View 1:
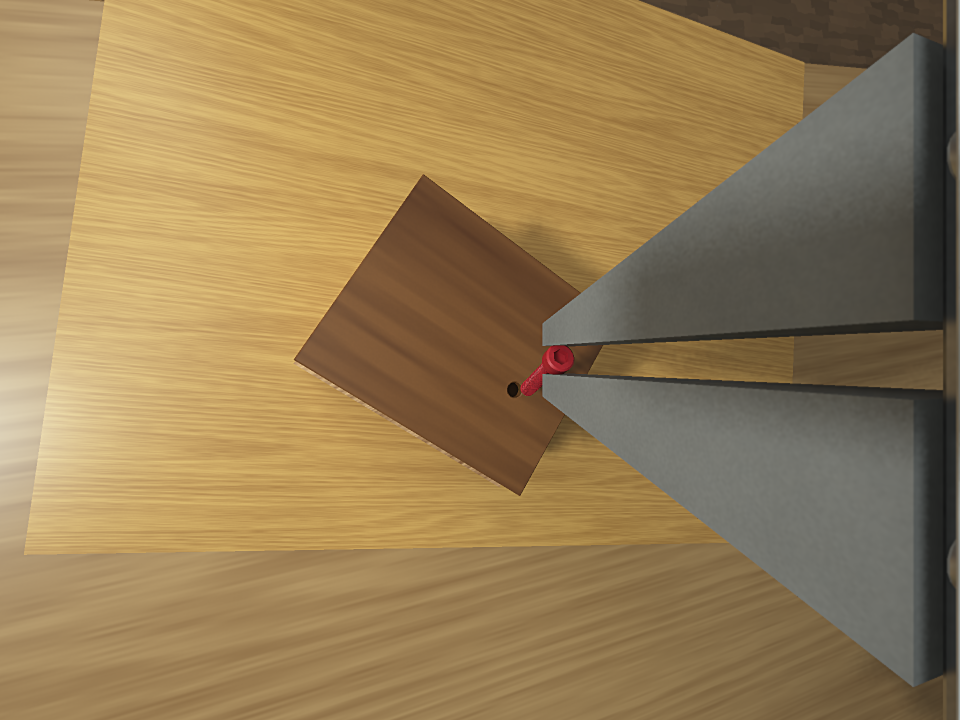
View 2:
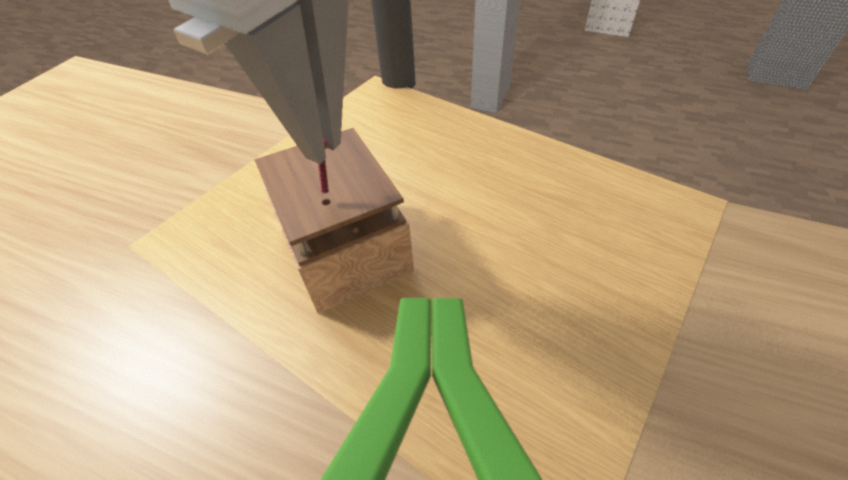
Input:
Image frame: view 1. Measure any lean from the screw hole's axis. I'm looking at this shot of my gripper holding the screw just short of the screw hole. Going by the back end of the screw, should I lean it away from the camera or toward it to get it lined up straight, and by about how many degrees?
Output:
Away from the camera, 7°
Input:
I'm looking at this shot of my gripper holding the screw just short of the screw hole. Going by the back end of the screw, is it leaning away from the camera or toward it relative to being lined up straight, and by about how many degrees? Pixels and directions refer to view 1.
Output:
Toward the camera, 7°
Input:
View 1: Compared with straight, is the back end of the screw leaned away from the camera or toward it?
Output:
Toward the camera
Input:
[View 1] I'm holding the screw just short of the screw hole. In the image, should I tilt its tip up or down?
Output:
Up
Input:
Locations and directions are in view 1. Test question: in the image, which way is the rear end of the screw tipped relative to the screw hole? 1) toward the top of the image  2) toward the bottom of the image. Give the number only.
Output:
1
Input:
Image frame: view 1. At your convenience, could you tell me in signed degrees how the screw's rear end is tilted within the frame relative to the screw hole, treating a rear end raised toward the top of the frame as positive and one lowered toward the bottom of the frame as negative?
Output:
+16°
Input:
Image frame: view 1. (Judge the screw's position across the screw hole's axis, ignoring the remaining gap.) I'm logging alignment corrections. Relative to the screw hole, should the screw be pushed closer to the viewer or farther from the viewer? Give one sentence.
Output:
It should be pushed closer to the viewer.
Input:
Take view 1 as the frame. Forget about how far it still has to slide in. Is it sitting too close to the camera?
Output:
No
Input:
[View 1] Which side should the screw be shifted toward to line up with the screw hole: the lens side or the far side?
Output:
the lens side
